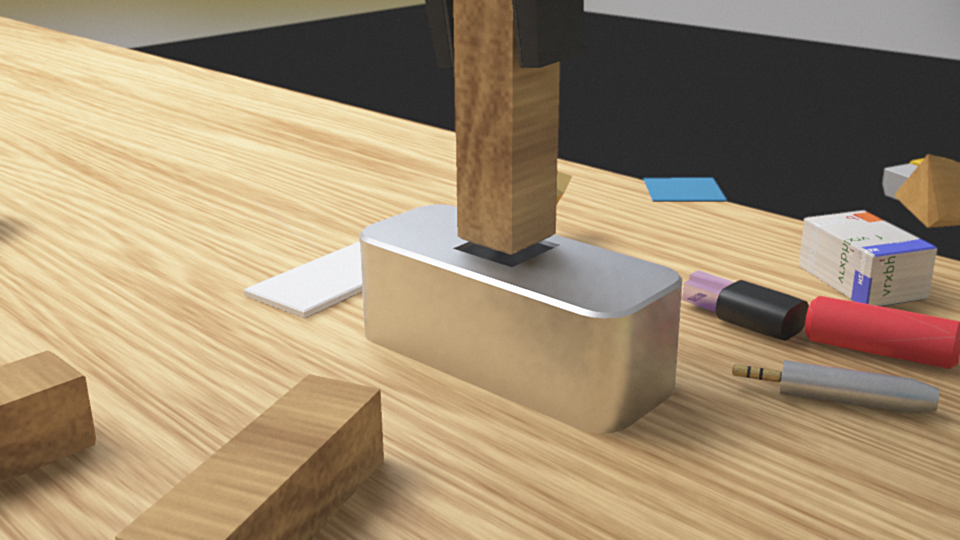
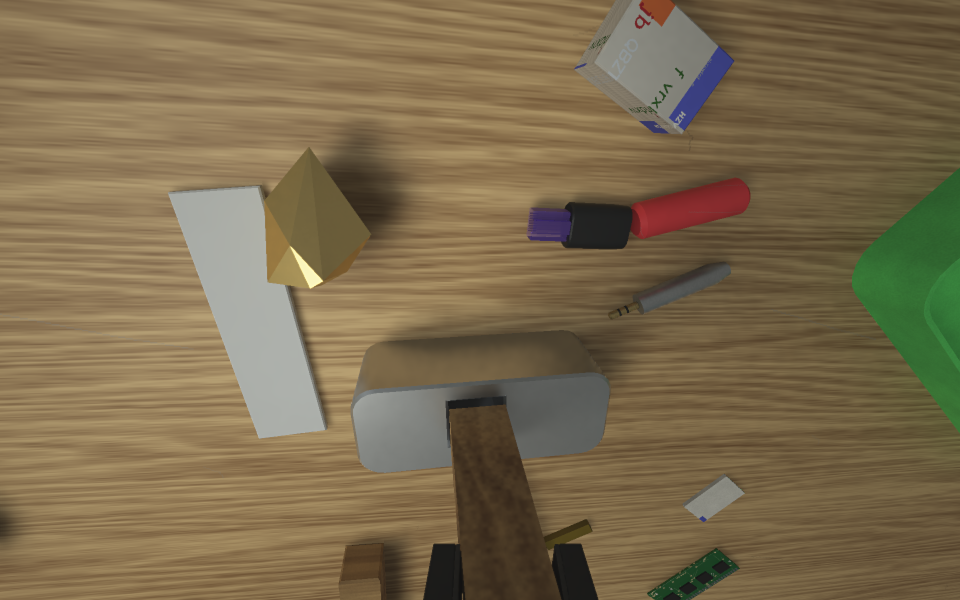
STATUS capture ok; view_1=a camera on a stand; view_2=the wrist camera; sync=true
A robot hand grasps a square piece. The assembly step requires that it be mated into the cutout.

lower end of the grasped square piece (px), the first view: (506, 238)
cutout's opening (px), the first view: (506, 246)
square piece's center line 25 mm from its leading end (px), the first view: (507, 158)
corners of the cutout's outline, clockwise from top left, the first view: (456, 248), (502, 229), (556, 245), (511, 265)
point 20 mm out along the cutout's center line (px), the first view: (506, 183)
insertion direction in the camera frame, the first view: [0.01, 0.93, 0.38]
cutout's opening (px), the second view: (476, 422)
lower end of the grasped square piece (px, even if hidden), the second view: (477, 427)
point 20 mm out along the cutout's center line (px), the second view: (483, 461)
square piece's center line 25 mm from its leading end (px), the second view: (486, 479)
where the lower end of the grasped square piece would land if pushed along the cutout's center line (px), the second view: (476, 422)
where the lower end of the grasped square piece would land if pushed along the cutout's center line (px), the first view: (506, 246)
